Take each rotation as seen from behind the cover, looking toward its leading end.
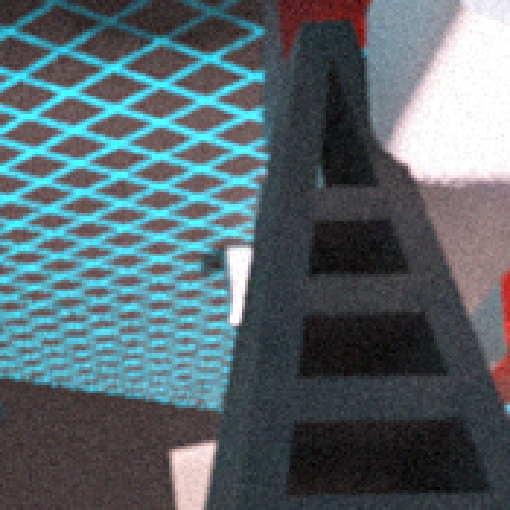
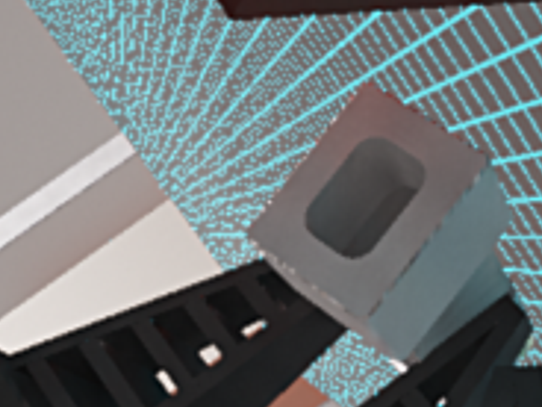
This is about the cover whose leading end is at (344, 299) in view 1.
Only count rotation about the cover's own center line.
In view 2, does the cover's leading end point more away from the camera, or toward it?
Toward
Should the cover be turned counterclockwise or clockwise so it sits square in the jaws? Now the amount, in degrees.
Counterclockwise, 13°
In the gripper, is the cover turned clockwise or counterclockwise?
Clockwise
